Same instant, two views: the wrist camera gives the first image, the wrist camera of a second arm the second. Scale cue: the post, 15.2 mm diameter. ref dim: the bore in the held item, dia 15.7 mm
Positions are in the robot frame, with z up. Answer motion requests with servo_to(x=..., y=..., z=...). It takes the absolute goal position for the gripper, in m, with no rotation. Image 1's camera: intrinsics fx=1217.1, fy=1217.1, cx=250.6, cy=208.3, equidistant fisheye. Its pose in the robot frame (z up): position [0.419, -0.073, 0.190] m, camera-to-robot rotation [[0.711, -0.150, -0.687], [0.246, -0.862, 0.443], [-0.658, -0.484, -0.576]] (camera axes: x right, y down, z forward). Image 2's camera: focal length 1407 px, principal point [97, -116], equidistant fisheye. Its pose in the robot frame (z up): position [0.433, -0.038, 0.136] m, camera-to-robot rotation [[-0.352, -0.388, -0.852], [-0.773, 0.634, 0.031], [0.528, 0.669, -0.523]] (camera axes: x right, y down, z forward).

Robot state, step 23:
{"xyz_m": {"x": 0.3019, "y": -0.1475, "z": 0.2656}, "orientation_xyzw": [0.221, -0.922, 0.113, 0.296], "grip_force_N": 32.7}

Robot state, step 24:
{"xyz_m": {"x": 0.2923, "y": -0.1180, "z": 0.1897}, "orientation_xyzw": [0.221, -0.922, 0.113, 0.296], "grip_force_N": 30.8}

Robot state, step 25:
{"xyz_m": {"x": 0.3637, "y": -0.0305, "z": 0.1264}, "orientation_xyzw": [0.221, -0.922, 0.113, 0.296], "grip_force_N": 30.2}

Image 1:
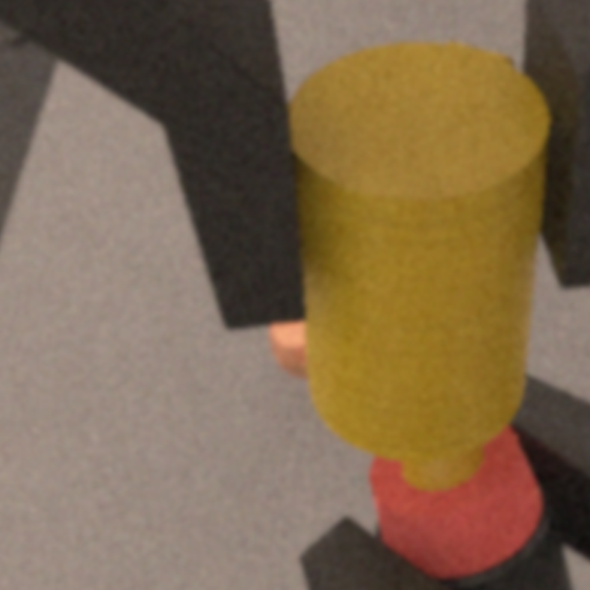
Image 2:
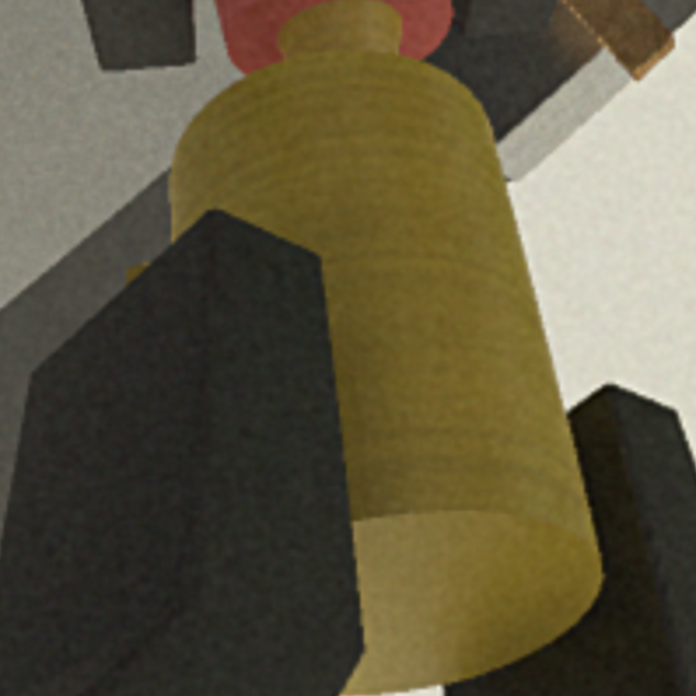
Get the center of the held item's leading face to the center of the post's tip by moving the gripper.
servo_to(x=0.3644, y=-0.0338, z=0.1243)
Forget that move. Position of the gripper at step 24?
{"x": 0.2923, "y": -0.1180, "z": 0.1897}
